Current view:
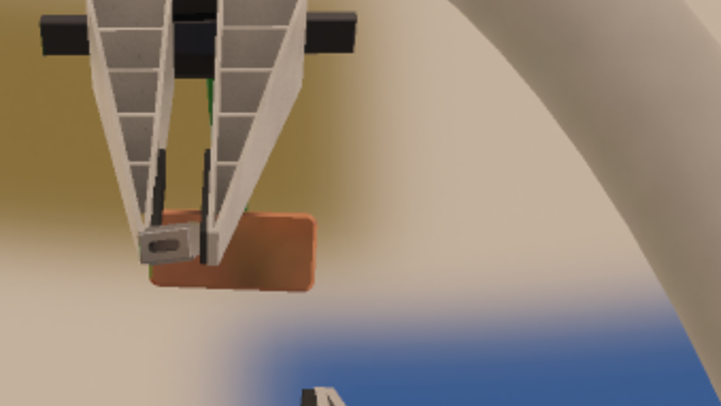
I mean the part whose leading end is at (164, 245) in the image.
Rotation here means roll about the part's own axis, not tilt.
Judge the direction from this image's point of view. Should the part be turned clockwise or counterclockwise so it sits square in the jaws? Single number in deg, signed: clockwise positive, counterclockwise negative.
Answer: 7

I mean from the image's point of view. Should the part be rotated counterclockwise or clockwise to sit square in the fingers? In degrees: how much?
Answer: clockwise, 7°

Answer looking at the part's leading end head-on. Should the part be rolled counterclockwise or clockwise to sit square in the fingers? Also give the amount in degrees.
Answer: clockwise, 7°
